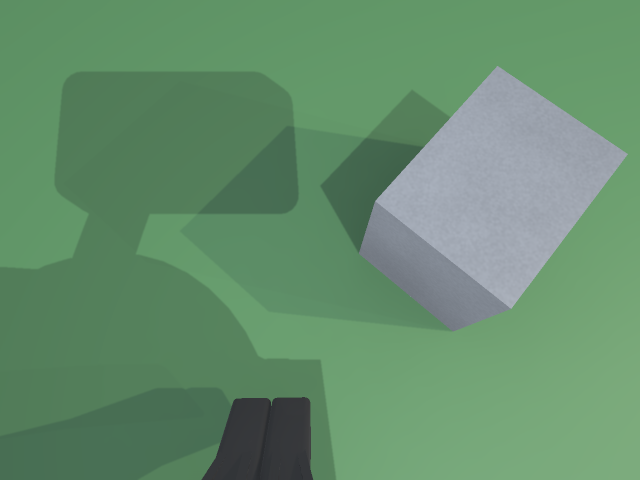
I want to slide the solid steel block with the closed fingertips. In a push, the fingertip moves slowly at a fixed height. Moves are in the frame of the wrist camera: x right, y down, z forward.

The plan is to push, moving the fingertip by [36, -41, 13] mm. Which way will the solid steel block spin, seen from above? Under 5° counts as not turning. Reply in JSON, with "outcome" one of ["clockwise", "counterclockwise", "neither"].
{"outcome": "clockwise"}
